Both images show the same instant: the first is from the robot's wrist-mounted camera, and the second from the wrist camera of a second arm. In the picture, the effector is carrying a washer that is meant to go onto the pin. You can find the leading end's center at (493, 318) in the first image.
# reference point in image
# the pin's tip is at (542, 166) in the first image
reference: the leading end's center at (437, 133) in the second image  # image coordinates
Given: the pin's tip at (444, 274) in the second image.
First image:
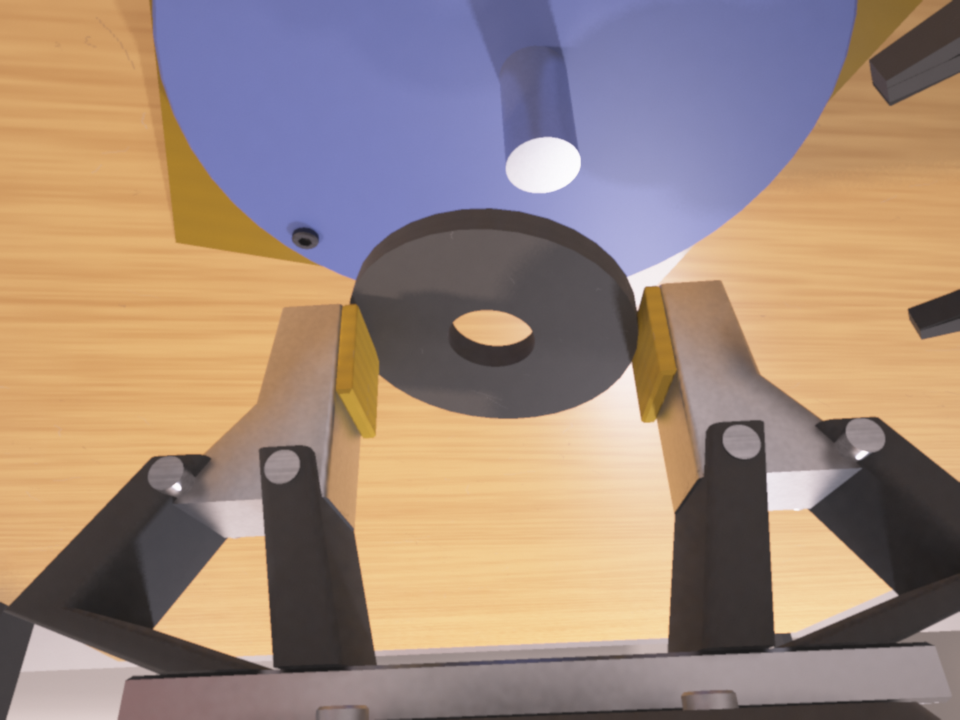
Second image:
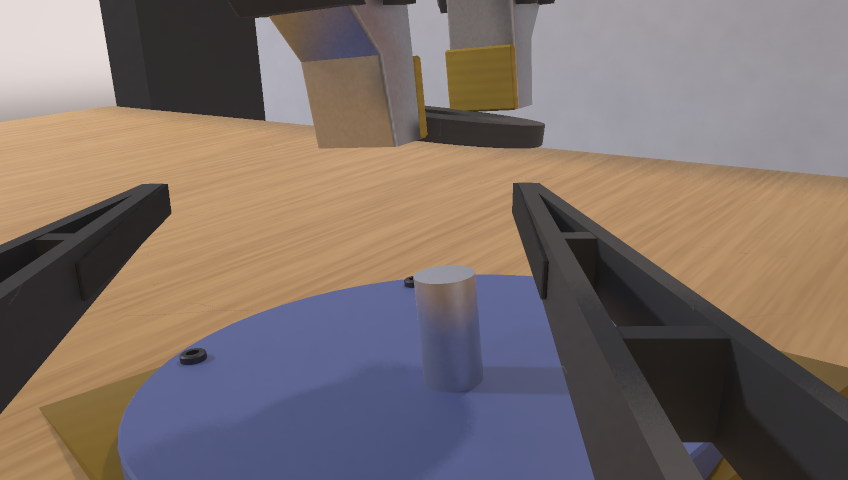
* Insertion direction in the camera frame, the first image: [-0.03, -0.87, 0.49]
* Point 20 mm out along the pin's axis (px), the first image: (552, 254)
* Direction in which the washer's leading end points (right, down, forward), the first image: [0.10, -0.79, 0.61]
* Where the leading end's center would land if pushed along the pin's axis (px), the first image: (486, 187)
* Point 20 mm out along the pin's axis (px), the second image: (435, 182)
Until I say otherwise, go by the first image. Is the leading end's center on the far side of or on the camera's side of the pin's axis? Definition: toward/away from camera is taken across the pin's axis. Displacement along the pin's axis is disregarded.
Far side
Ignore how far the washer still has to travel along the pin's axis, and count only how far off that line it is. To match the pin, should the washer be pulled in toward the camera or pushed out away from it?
Pulled in
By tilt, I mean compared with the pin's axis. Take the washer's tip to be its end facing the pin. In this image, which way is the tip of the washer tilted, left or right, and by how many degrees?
Right, 7 degrees
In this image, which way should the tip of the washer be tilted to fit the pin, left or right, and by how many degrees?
Left, 7 degrees
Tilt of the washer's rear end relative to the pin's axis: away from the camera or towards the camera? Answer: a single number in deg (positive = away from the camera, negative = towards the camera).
-9
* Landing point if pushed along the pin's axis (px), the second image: (448, 259)
